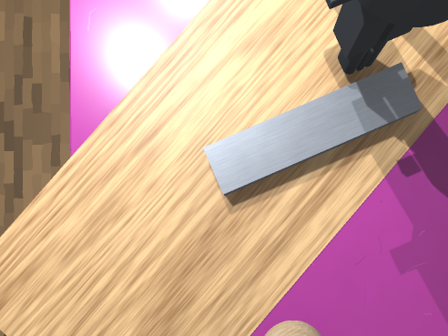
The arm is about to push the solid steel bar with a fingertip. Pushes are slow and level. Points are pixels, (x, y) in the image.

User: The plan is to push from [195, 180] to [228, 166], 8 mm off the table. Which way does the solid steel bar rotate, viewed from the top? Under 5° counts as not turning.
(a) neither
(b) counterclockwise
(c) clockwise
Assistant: a

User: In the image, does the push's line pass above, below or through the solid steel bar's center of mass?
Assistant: Through it

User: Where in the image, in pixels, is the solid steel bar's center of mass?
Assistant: [311, 130]

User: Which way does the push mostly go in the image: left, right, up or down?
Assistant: right
